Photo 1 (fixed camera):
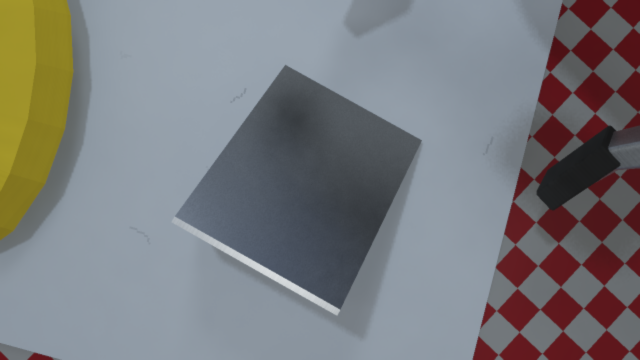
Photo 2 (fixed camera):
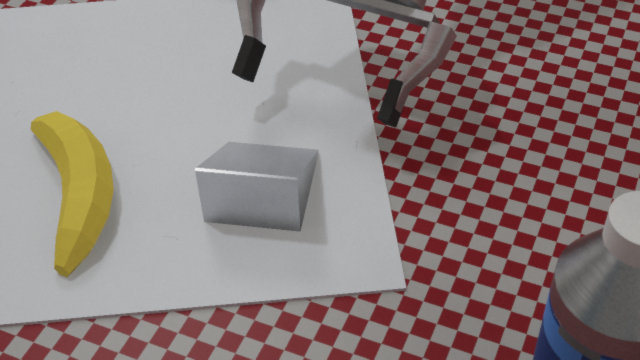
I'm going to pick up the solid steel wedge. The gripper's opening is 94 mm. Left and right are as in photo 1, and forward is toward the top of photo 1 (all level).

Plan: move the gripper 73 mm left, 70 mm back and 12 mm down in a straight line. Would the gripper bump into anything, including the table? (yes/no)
no
